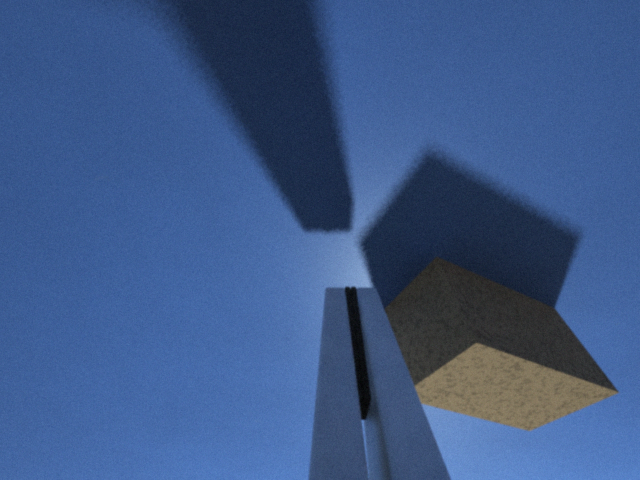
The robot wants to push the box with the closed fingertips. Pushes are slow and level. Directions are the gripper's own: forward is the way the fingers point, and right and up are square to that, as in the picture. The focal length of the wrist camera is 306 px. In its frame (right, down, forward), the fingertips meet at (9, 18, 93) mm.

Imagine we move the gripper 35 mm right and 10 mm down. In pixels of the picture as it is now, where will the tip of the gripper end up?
(454, 319)

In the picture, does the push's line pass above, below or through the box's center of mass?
Above it

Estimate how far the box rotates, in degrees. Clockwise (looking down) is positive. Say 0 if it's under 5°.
7

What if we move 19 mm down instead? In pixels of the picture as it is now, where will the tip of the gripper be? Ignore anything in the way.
(345, 335)
